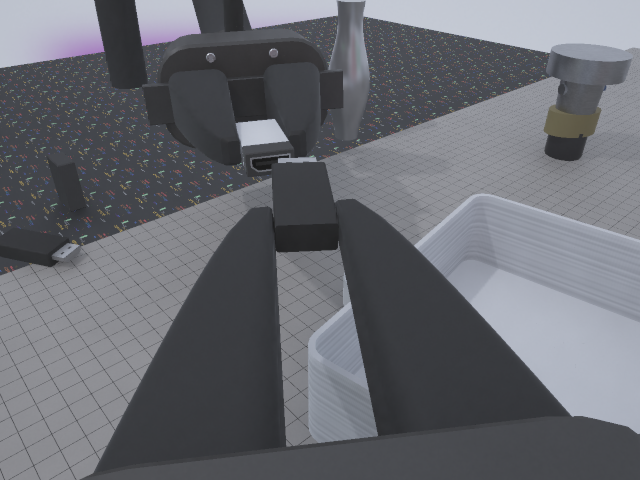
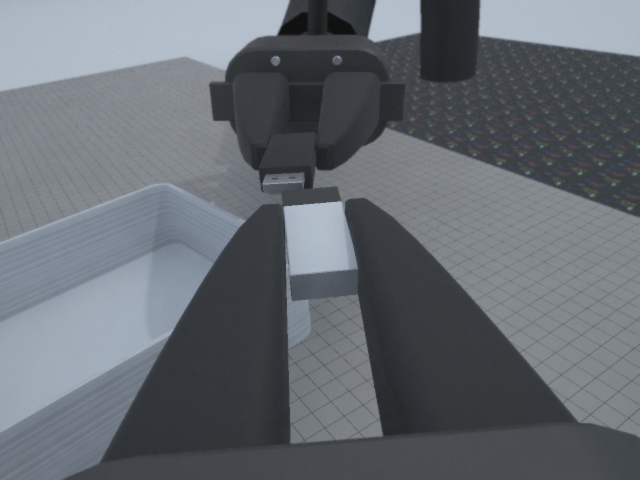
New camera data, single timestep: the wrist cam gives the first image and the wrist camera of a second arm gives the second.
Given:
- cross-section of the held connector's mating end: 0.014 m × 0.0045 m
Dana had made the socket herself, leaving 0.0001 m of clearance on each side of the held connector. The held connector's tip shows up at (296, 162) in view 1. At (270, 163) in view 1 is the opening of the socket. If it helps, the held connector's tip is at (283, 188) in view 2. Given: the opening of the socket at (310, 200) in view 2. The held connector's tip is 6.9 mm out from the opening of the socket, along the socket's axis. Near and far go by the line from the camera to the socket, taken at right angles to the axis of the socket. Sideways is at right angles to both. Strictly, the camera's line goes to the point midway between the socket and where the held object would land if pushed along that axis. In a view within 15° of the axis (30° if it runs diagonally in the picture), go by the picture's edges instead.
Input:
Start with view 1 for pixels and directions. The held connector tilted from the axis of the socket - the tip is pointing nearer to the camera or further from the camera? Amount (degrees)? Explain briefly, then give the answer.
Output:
Tip at (296, 162)
30 mm back along its center line: (302, 204)
If it were straight, that would be at (315, 193)
The difference has a component of 4.7 px further from the camera
At about 2.78 px/mm, that's 4.7 / 2.78 = 1.7 mm
Its back end leans asin(1.7 / 30) = 3° that way, so its tip points nearer to the camera
=> nearer, 3 degrees

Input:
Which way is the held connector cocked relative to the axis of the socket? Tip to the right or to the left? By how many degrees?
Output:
right, 10 degrees

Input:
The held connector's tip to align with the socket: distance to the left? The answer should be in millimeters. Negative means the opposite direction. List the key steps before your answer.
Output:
Tip at (296, 162), socket at (270, 163)
Gap along the axis ≈ 6.9 mm
Pushed straight in, it lands at (293, 157)
Its miss has a component of 22.6 px to the right
Scale that way ≈ 2.62 px/mm
Offset = 22.6 / 2.62 = 8.6 mm
=> 8.6
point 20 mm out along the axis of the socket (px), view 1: (279, 181)
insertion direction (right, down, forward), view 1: [-0.24, -0.45, 0.86]
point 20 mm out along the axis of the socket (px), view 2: (305, 172)
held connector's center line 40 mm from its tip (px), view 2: (293, 151)
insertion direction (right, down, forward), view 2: [0.11, 0.58, -0.81]
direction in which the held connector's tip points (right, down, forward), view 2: [-0.04, 0.48, -0.88]
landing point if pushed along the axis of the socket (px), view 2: (284, 198)

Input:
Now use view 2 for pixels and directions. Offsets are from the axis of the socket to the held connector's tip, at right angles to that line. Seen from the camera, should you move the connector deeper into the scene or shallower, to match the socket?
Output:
Deeper

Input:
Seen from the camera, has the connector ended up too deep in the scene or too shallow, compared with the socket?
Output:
Too shallow
